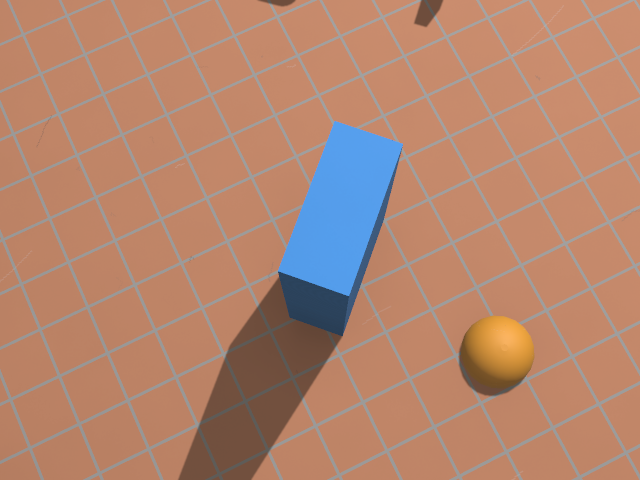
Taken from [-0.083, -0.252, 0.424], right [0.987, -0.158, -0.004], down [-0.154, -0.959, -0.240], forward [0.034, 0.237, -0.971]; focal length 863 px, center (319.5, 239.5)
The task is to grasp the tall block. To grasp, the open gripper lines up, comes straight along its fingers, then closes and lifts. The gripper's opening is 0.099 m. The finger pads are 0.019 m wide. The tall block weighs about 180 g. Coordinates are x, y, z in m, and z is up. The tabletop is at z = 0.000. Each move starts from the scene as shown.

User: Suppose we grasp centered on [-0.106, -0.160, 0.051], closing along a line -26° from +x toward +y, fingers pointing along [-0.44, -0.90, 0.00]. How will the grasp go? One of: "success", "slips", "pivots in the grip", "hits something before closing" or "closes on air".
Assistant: hits something before closing

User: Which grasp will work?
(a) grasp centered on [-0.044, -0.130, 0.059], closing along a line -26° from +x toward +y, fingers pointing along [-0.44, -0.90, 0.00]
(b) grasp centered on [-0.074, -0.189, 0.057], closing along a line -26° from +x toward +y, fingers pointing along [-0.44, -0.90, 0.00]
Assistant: (b)

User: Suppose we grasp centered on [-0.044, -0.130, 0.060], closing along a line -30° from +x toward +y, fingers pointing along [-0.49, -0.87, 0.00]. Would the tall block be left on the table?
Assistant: Yes.

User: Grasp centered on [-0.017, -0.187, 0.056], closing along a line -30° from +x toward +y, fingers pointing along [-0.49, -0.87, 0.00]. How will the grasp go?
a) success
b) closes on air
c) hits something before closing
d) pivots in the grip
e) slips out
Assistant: c
